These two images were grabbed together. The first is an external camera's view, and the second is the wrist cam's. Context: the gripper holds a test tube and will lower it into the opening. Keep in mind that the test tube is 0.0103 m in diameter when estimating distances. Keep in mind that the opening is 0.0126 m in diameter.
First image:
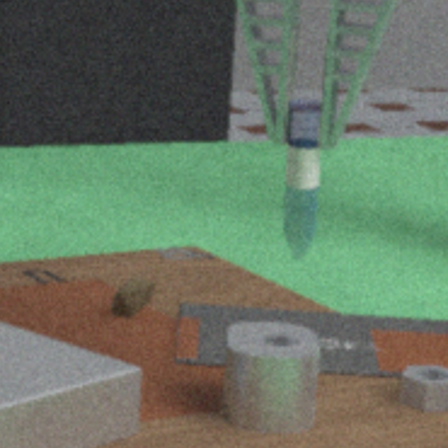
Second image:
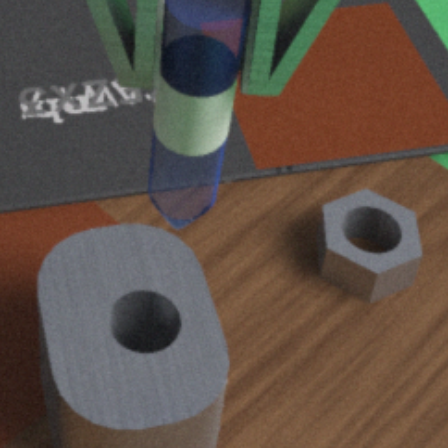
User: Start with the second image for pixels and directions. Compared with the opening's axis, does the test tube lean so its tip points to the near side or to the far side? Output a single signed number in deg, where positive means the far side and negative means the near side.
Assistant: 9
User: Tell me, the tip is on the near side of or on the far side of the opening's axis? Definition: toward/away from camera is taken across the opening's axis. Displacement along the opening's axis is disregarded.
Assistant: Near side
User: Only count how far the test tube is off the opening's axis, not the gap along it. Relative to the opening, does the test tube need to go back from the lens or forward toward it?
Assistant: Back from the lens, 1 mm.
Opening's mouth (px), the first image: x=280, y=340
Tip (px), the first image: x=297, y=258
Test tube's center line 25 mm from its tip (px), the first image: x=301, y=184
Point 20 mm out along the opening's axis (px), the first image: x=284, y=281
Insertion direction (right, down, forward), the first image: [-0.07, 0.93, 0.37]
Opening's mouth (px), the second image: x=144, y=321
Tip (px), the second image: x=177, y=221
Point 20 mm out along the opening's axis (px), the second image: x=149, y=247
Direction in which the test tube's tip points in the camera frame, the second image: [-0.03, 0.67, 0.74]
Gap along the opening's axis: 28 mm
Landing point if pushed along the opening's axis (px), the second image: x=167, y=329
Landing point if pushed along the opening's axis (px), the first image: x=291, y=343
